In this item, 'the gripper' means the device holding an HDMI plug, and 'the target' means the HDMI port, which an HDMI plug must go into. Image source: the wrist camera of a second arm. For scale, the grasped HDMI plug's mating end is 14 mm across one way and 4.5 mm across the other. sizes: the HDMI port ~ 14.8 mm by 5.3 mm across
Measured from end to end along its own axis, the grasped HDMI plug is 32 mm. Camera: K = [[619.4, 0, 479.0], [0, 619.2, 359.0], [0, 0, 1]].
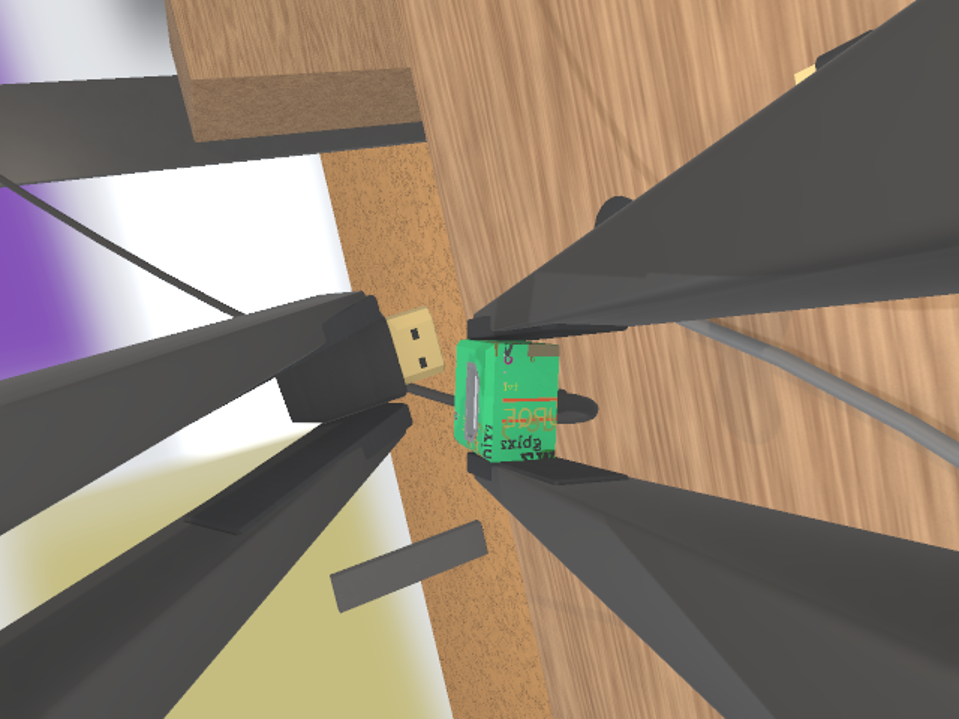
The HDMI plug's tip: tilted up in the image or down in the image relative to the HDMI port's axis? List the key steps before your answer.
Tip at (436, 339)
30 mm back along its center line: (290, 386)
If it were straight, that would be at (282, 336)
The difference has a component of 49.1 px down in the image
At about 5.27 px/mm, that's 49.1 / 5.27 = 9.3 mm
Its back end leans asin(9.3 / 30) = 18° that way, so its tip points up in the image
Answer: Up
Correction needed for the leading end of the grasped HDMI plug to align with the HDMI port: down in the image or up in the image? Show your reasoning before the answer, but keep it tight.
Tip at (436, 339), HDMI port at (472, 402)
Gap along the axis ≈ 8.3 mm
Pushed straight in, it lands at (474, 340)
Its miss has a component of 62.6 px up in the image
Scale that way ≈ 4.76 px/mm
Offset = 62.6 / 4.76 = 13.2 mm
Answer: Down
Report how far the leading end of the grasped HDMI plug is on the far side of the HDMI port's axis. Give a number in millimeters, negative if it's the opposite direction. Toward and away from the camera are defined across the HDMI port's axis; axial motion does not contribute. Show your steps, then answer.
Tip at (436, 339), HDMI port at (472, 402)
Gap along the axis ≈ 8.3 mm
Pushed straight in, it lands at (474, 340)
Its miss has a component of 2.5 px closer to the camera
Scale that way ≈ 1.75 px/mm
Offset = 2.5 / 1.75 = 1.4 mm
Answer: -1.4
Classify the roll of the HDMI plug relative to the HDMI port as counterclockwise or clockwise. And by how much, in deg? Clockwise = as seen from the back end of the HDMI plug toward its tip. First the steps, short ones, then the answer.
Across its tip, its midline runs from (427, 307) to (444, 370)
Matched to the HDMI port, that would run from (426, 306) to (446, 371)
So it's rolled about 10° clockwise
Answer: 10° clockwise
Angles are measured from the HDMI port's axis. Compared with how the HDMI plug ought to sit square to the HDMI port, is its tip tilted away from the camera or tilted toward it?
Toward it
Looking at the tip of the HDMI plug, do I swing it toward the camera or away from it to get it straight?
Away
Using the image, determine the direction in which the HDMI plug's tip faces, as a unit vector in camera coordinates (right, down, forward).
[0.93, -0.31, 0.22]
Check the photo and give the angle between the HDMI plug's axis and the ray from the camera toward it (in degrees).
80
